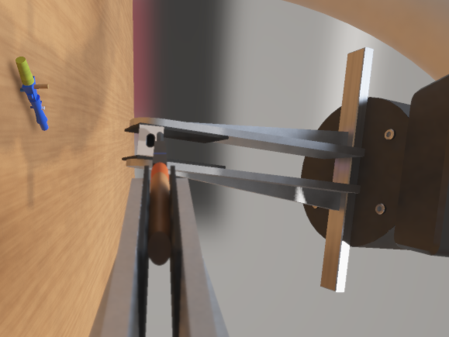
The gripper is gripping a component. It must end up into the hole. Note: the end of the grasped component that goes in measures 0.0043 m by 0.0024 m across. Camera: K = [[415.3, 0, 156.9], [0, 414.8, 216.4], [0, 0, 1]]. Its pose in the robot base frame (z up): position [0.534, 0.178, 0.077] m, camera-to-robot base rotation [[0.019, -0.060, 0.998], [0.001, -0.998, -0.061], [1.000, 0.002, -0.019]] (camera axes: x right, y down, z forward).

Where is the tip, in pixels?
[159, 137]

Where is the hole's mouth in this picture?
[150, 140]

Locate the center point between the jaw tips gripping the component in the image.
[159, 204]

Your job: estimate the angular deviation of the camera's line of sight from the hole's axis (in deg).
7

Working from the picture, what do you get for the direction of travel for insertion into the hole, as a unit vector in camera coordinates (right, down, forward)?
[-0.05, -0.06, 1.00]

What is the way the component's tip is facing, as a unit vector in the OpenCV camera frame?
[0.01, -0.47, 0.88]

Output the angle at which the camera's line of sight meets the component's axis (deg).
17

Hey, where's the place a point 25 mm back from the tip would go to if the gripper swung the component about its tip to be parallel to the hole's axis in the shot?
[164, 126]

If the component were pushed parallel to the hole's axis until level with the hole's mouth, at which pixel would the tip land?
[159, 137]

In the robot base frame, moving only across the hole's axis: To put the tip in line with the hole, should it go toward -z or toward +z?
-z

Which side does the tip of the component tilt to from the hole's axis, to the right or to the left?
Right

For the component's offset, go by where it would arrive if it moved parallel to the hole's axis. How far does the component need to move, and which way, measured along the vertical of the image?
1 mm toward the bottom

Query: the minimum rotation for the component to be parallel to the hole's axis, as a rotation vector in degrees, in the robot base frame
[-2, 3, -25]

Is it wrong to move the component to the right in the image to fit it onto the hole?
Yes

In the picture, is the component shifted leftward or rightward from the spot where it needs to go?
It's shifted rightward.

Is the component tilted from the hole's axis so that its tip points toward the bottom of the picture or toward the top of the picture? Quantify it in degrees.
25 deg up

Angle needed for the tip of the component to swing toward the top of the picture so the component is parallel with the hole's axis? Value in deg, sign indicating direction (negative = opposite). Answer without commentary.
-25

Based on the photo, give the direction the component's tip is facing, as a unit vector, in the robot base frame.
[0.91, 0.42, -0.01]
